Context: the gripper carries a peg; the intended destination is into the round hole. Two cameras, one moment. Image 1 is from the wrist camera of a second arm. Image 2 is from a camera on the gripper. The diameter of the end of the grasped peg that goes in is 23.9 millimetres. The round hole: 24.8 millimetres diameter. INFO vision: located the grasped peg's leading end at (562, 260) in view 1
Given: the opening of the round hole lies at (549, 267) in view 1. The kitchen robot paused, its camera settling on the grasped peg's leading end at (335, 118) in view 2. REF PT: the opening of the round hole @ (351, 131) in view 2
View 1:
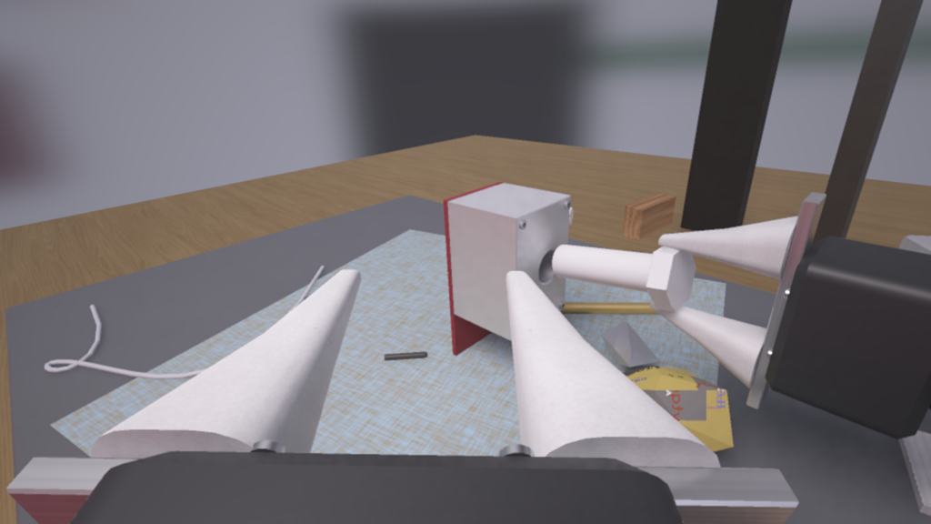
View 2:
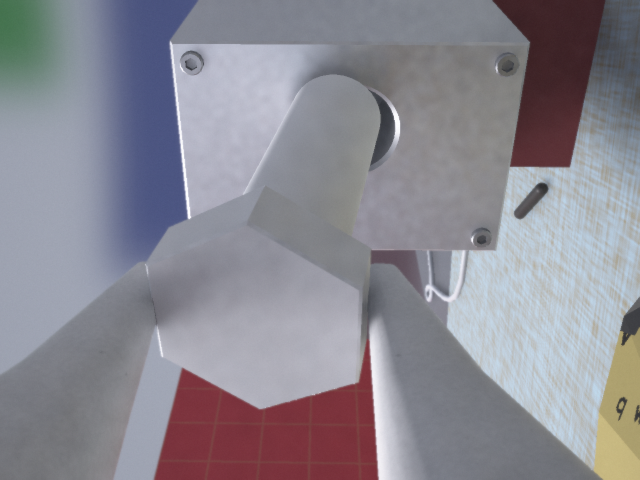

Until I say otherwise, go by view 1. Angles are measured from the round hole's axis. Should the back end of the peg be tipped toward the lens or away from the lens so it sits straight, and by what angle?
Away from the lens, 7°

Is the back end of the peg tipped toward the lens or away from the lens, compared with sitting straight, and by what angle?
Toward the lens, 7°

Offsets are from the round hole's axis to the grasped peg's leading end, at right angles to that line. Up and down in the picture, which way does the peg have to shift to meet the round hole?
Down

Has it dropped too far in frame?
No

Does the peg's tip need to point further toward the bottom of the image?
No

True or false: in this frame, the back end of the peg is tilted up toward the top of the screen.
True
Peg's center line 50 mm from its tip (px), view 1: (626, 270)
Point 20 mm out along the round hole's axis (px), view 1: (573, 274)
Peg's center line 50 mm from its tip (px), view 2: (296, 217)
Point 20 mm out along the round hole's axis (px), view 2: (353, 161)
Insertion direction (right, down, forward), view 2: [0.02, -0.52, 0.85]
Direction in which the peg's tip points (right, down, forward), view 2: [0.19, -0.56, 0.81]
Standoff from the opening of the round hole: 6.7 mm
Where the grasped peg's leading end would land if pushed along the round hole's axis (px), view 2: (335, 109)
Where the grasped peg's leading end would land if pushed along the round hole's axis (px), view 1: (554, 258)

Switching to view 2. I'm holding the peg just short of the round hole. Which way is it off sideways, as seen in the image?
Left.

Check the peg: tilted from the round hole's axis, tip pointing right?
Yes

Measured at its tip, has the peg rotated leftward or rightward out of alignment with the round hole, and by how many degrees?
Rightward, 10°
